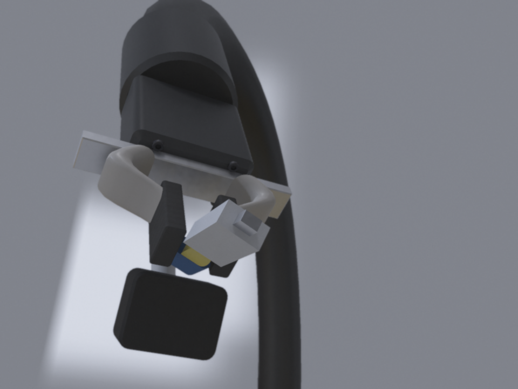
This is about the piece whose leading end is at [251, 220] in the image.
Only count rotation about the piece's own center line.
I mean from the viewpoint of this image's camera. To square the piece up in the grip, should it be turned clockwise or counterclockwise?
counterclockwise
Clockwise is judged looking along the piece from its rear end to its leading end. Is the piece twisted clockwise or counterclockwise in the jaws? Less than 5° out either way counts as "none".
counterclockwise
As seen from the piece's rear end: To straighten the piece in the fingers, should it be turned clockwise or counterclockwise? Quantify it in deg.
clockwise, 21°
